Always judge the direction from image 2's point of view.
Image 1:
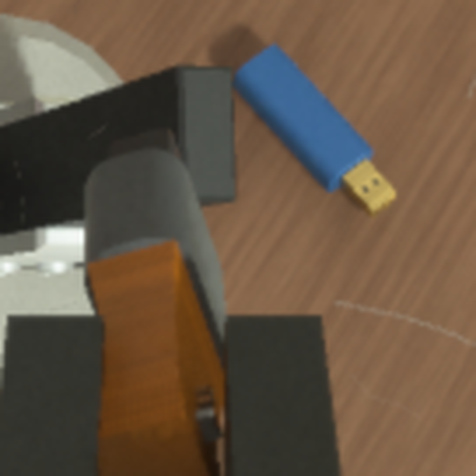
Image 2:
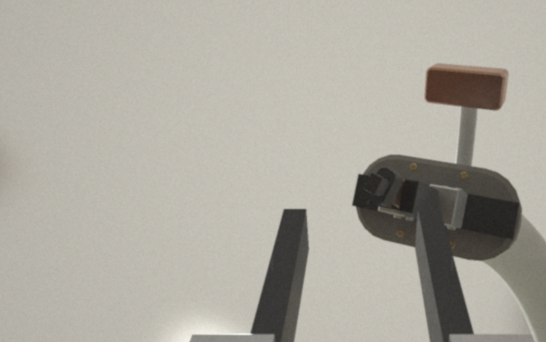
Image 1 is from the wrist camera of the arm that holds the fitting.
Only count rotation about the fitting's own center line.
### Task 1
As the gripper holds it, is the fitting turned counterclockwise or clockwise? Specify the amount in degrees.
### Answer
Clockwise, 17°
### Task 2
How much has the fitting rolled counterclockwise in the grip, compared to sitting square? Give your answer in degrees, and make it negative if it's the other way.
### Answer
-17
